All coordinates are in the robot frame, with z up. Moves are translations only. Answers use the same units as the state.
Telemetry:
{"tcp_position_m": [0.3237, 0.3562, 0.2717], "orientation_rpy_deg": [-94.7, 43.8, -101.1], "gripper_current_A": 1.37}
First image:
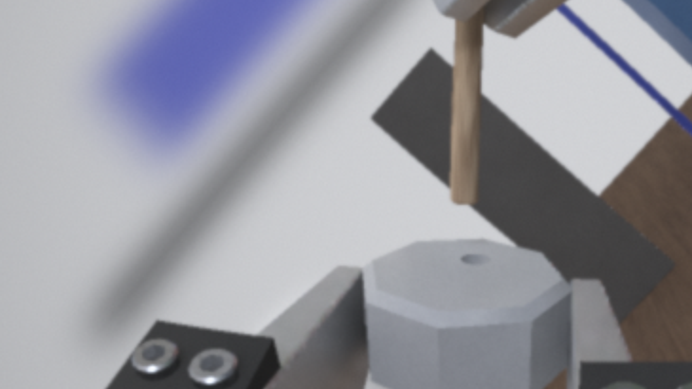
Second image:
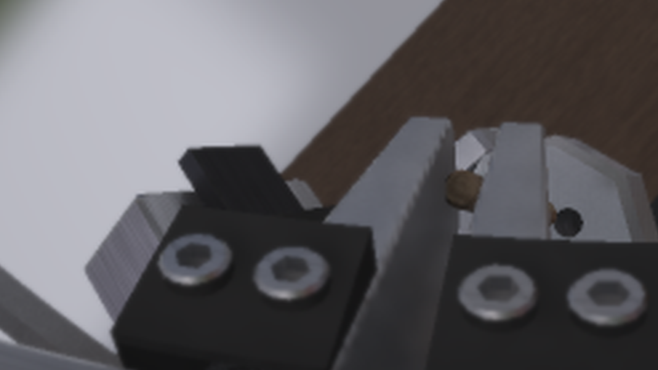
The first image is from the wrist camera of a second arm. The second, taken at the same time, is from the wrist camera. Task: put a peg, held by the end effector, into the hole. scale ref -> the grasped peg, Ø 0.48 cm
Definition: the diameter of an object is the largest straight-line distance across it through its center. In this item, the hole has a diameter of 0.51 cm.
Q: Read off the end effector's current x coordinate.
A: 0.3237 m
